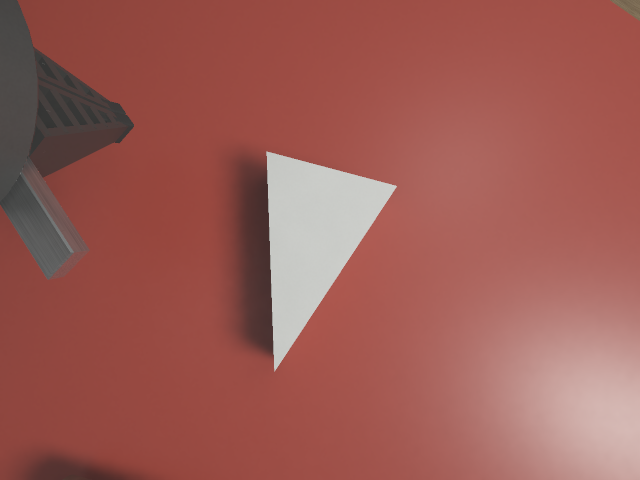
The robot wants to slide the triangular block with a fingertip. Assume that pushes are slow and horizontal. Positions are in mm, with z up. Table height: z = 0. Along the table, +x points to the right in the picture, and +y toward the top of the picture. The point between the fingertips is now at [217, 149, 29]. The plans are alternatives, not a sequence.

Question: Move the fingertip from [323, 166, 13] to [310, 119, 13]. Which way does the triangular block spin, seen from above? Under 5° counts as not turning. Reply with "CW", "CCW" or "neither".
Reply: neither

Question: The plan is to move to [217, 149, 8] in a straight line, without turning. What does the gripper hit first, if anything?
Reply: Nothing

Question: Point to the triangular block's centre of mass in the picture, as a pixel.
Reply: [313, 237]

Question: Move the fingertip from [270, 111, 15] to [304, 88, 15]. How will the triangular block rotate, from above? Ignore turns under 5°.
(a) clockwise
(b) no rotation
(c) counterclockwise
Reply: c

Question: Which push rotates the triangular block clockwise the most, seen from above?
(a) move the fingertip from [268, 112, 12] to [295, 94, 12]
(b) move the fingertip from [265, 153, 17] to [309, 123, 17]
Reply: (b)

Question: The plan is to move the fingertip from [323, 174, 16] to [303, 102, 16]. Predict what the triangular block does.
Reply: It slides along with almost no turn.

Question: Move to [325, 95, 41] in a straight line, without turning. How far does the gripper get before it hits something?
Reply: All the way
